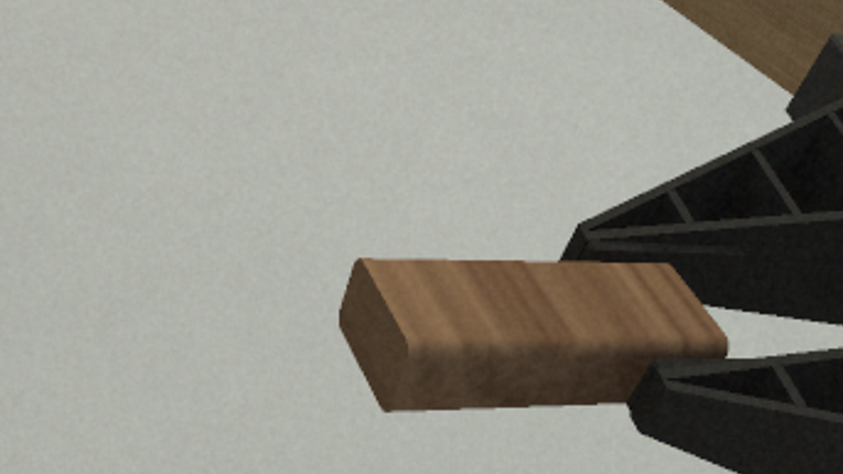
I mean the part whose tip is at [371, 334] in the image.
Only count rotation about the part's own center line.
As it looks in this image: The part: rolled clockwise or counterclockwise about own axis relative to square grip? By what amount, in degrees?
Counterclockwise, 8°
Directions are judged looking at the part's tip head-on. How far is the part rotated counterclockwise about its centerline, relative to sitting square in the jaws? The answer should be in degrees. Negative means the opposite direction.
+8
